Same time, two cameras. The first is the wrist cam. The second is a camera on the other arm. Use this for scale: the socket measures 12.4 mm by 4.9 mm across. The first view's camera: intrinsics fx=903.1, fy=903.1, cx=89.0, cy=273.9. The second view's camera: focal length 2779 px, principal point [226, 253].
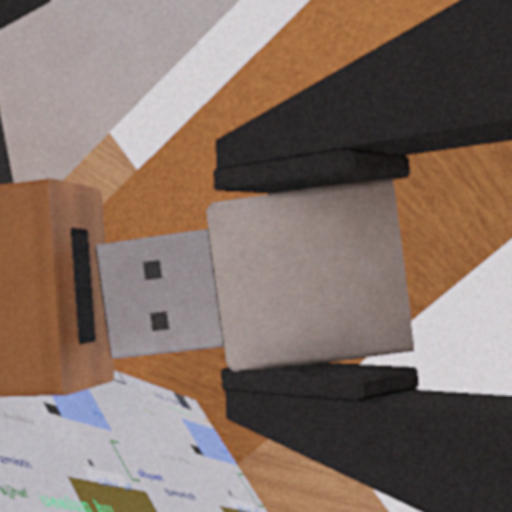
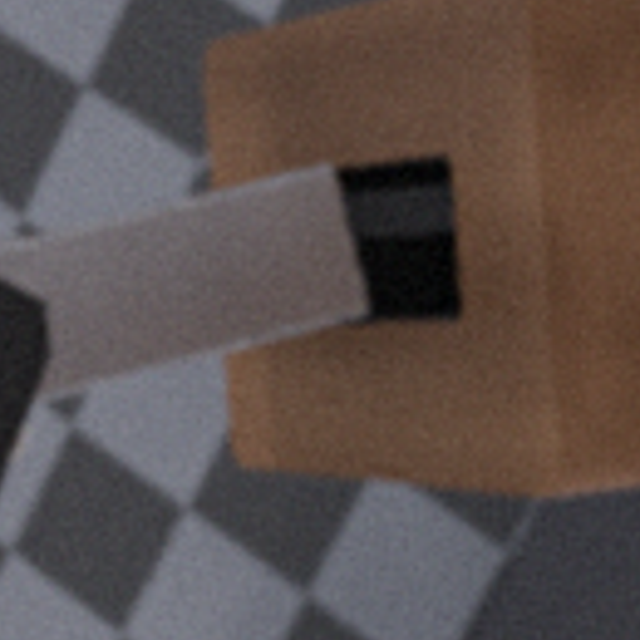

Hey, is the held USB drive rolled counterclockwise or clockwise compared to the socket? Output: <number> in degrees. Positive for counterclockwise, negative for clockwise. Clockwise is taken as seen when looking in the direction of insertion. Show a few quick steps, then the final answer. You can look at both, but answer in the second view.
Across its leading end, its midline runs from [247, 189] to [283, 331]
Matched to the socket, that would run from [249, 188] to [280, 331]
So it's rolled about 5° counterclockwise
Answer: 5
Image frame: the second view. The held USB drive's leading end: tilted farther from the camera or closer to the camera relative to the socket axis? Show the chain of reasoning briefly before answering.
If it were straight, the held USB drive would be seen about 65° from end-on
It's seen about 63° from end-on
Its back end leans 65 - 63 = 2° closer to the camera, so its leading end points farther from the camera
Answer: farther
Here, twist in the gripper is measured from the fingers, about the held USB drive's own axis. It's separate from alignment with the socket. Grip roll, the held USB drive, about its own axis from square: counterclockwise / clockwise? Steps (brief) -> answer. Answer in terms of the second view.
Across its leading end, its midline runs from [247, 189] to [283, 331]
Square in the fingers, that would run from [249, 188] to [281, 331]
So it's rolled about 4° counterclockwise
Answer: counterclockwise
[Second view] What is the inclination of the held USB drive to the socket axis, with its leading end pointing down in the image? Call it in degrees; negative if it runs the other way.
-9
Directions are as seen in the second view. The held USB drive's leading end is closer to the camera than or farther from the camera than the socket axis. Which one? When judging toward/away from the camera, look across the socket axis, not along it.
farther
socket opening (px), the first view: [83, 285]
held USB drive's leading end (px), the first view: [106, 300]
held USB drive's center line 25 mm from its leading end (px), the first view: [350, 270]
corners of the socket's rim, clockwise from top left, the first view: [70, 226], [88, 229], [96, 341], [78, 345]
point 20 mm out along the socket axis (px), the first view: [270, 271]
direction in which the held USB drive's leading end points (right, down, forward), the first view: [-0.96, 0.13, 0.23]
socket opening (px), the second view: [360, 244]
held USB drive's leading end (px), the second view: [265, 260]
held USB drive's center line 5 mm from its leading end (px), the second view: [120, 297]
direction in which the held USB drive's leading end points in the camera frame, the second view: [0.87, -0.22, 0.45]
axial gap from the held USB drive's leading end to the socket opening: 2.4 mm
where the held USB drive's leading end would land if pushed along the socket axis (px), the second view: [336, 255]
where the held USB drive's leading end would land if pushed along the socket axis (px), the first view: [85, 301]
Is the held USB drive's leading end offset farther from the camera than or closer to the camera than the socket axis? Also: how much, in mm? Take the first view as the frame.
farther, 0.3 mm
